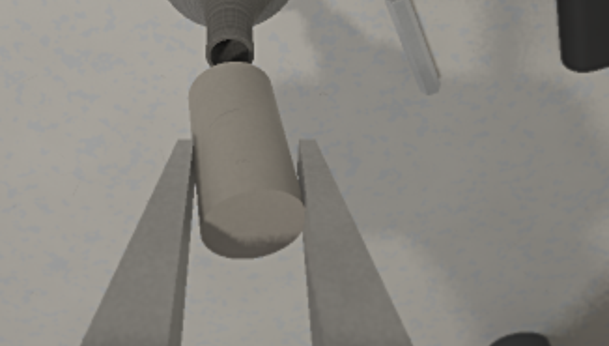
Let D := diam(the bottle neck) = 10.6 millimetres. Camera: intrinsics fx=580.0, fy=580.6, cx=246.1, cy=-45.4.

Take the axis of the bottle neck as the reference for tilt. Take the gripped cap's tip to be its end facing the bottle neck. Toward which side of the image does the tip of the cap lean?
Left

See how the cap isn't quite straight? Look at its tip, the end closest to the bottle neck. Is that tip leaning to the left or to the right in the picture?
Left

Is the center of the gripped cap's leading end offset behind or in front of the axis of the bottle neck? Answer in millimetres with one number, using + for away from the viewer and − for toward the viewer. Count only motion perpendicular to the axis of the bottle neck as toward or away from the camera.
1.7

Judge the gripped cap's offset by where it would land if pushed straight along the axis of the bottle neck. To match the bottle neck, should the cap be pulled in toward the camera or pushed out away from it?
Pulled in
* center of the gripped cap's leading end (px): (230, 93)
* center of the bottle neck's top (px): (230, 55)
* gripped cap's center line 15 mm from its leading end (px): (240, 152)
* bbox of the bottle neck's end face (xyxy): [205, 35, 254, 75]
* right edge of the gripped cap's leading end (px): (271, 89)
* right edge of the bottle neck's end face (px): (254, 55)
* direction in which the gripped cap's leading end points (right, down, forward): [-0.15, -0.49, 0.86]
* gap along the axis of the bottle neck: 10.0 mm
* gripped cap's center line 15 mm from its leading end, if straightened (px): (231, 151)
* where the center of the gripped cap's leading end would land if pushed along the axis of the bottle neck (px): (230, 62)
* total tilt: 7°
